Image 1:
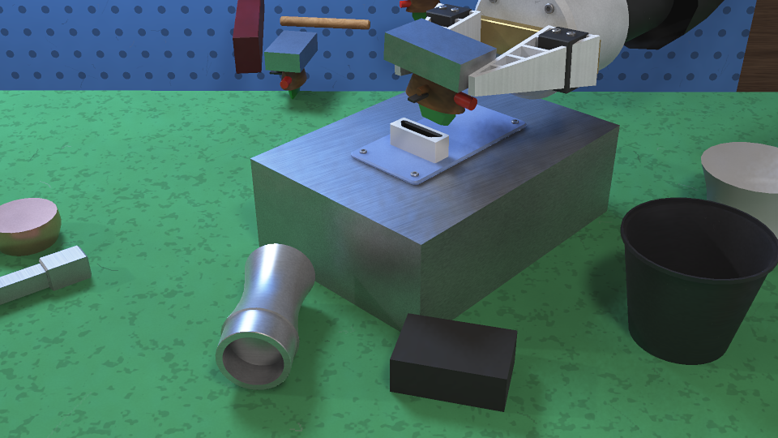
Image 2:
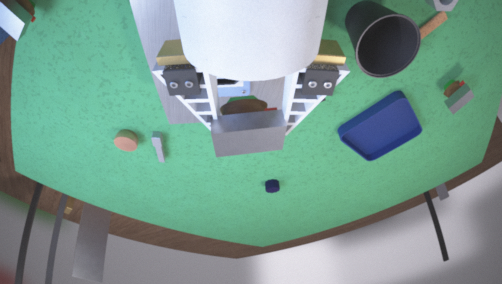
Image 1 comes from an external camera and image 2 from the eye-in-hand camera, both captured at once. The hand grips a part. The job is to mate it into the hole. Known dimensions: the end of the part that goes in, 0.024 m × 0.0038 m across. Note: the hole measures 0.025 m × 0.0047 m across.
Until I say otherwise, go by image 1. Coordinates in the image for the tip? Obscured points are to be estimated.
[433, 119]

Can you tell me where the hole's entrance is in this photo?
[419, 129]

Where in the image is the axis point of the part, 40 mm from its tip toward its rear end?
[440, 42]

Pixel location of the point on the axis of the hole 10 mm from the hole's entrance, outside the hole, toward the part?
[419, 111]

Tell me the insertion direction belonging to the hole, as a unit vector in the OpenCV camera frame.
[0.00, 0.85, 0.53]

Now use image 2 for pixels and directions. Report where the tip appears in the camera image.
[242, 97]

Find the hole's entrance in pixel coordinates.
[222, 81]

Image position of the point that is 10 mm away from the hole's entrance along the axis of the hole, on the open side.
[222, 90]

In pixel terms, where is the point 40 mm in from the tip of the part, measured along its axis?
[249, 141]

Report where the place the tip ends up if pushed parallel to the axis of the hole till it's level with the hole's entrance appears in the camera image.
[241, 87]

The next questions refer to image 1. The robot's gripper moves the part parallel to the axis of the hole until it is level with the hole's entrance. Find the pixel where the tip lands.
[432, 142]

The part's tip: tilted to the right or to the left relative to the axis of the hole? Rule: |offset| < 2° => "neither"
left

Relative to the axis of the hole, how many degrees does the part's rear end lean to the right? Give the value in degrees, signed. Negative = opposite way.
3

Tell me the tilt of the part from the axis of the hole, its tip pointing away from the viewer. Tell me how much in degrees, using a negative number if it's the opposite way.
3

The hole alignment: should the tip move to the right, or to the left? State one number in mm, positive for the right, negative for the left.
-6.8

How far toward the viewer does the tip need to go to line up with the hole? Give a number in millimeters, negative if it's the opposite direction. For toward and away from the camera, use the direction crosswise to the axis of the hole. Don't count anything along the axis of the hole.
-13.9
